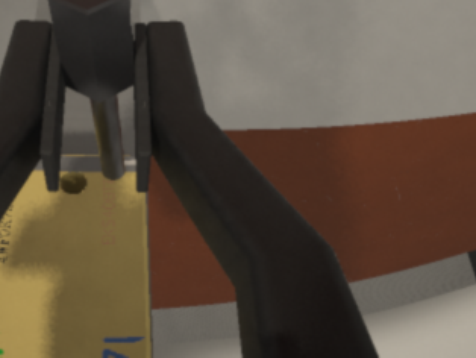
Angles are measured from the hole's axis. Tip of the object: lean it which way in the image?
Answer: Left
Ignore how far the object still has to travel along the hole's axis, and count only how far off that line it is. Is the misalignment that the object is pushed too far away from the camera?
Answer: No
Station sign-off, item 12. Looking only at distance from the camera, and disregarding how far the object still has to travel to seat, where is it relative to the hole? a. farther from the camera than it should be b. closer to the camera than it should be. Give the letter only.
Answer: b
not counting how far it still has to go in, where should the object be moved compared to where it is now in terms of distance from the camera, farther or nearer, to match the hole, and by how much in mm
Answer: farther, 8 mm
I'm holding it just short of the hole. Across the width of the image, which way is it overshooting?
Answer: To the right.
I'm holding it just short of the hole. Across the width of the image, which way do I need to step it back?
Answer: To the left.
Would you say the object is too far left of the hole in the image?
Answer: No
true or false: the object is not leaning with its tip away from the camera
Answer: false
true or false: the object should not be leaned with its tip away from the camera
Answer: true
